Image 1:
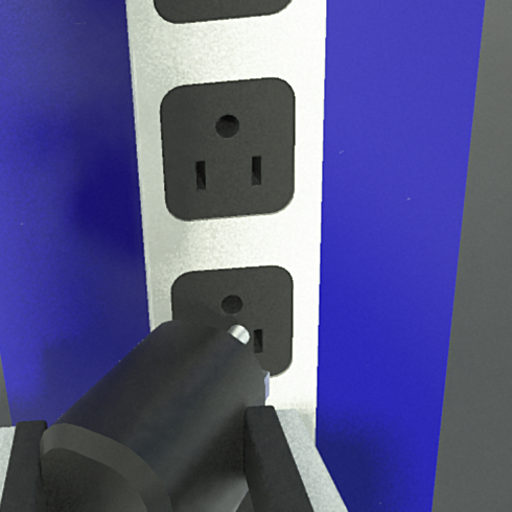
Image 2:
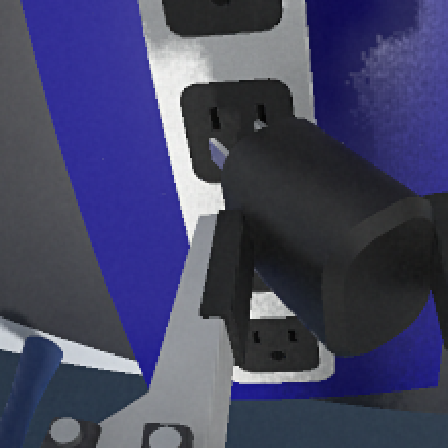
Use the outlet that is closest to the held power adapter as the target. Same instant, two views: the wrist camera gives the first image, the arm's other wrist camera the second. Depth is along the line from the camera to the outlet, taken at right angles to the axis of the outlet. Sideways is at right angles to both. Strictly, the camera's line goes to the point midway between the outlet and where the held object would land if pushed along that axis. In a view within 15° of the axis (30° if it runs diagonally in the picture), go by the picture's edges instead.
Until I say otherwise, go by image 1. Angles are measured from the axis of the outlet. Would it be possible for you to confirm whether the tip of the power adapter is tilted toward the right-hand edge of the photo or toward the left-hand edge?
It is tilted toward the right-hand edge.
